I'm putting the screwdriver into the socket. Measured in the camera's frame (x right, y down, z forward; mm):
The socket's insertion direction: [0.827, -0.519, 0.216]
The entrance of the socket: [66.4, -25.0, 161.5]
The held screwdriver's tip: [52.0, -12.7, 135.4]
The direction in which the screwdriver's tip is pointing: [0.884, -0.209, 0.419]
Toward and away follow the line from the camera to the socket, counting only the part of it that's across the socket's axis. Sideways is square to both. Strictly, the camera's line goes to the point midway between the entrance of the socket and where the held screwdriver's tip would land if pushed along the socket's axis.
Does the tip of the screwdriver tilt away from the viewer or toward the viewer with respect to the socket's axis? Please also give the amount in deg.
Away, 15°
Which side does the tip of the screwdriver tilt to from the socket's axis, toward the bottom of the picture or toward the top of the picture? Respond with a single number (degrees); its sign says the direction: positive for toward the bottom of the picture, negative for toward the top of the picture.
+15
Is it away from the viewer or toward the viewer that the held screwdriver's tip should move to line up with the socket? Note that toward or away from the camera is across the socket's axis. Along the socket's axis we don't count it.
Away
